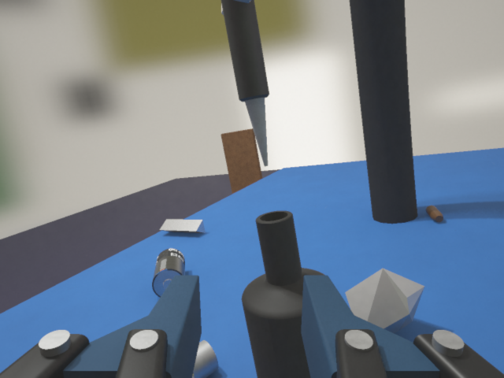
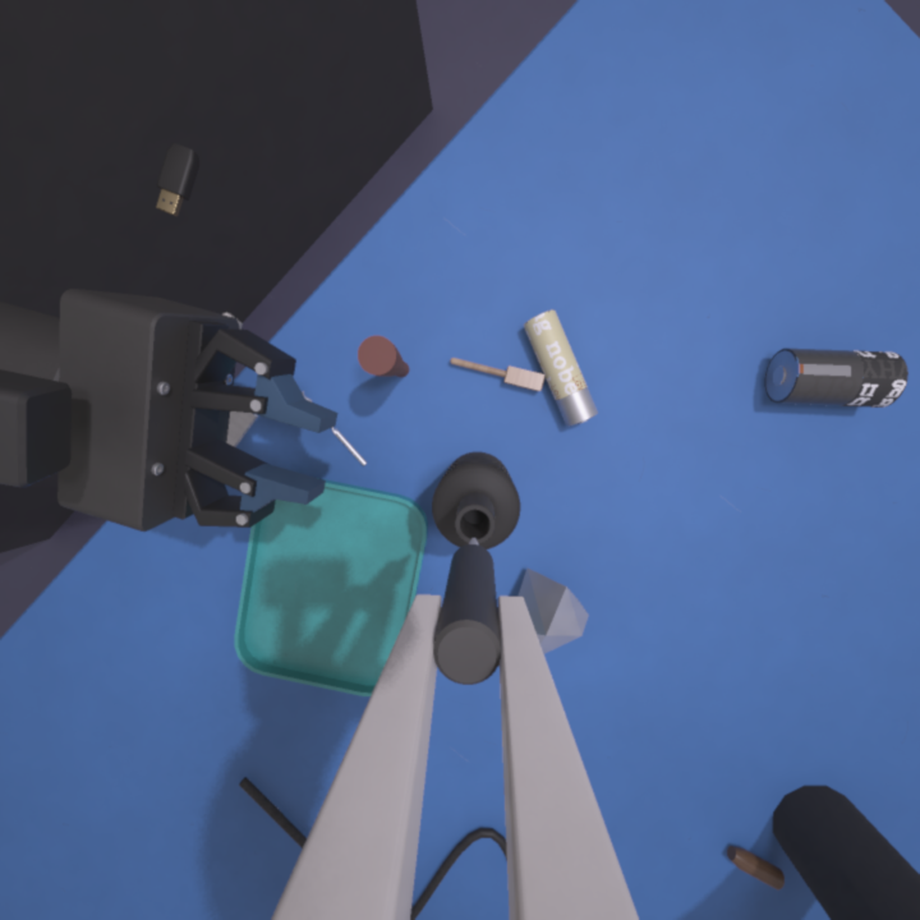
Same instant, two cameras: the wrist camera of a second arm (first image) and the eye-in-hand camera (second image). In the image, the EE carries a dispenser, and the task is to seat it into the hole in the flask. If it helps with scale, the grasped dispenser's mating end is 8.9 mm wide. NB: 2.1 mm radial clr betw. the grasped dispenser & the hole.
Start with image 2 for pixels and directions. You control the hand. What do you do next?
It's lined up and straight, so guide it straight in.
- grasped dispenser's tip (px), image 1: [266, 166]
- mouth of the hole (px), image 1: [273, 216]
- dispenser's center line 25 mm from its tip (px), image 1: [256, 110]
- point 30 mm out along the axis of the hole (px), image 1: [262, 152]
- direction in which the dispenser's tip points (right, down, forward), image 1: [0.18, 0.97, 0.19]
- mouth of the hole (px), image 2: [475, 524]
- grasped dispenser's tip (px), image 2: [473, 539]
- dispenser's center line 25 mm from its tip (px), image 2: [472, 559]
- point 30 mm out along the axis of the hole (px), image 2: [474, 543]
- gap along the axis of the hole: 23.9 mm
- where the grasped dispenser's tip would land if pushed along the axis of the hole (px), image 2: [474, 525]
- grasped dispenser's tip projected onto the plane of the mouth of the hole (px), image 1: [274, 216]
